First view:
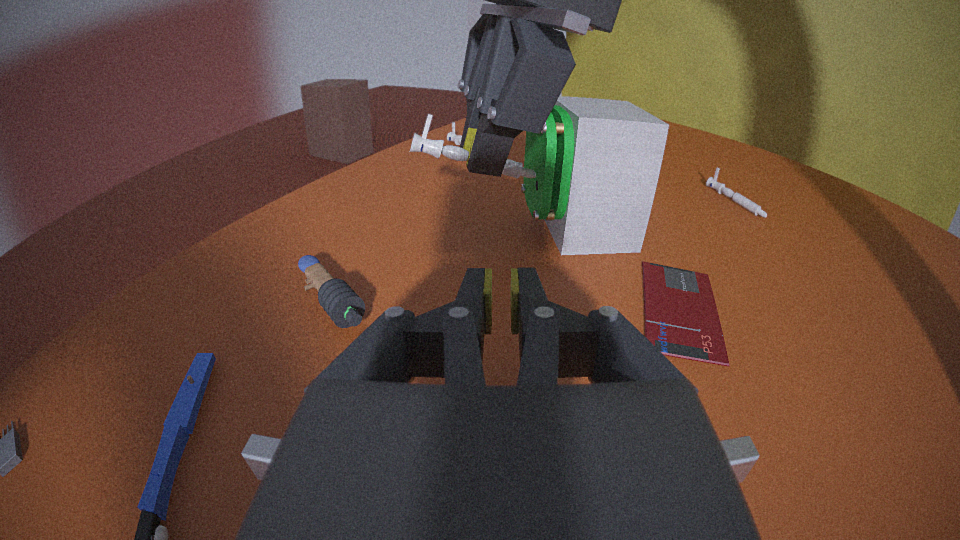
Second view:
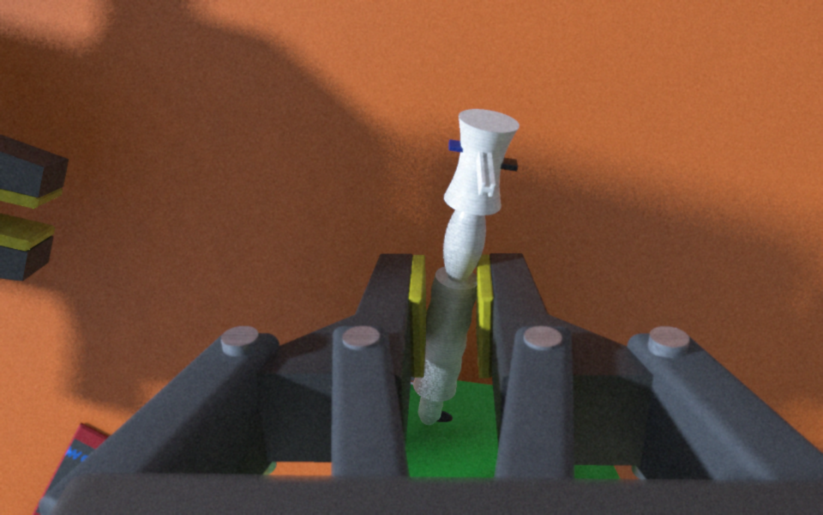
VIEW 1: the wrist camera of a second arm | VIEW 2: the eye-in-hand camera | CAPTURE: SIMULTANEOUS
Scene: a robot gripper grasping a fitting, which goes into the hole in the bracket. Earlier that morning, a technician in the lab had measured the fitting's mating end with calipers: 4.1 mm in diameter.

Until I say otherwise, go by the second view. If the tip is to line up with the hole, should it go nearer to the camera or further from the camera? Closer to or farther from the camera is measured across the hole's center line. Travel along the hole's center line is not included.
Further
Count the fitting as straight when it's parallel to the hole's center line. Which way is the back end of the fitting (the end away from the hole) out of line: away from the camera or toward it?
Toward it
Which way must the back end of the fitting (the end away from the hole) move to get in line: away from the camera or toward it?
Away from the camera
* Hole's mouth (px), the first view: (536, 185)
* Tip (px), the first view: (535, 175)
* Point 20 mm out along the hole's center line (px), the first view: (494, 186)
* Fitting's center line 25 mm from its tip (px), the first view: (482, 160)
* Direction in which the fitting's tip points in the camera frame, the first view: [0.95, 0.20, 0.24]
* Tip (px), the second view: (427, 420)
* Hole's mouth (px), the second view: (439, 416)
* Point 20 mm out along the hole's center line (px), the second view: (455, 314)
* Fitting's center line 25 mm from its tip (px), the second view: (451, 304)
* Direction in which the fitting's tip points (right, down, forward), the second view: [-0.14, 0.85, 0.51]
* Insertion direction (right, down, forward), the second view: [-0.14, 0.96, 0.24]
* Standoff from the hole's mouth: 2 mm
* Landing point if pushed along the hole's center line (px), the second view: (426, 429)
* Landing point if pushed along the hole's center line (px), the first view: (539, 175)
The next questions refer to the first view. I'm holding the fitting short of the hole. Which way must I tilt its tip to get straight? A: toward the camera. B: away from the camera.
A
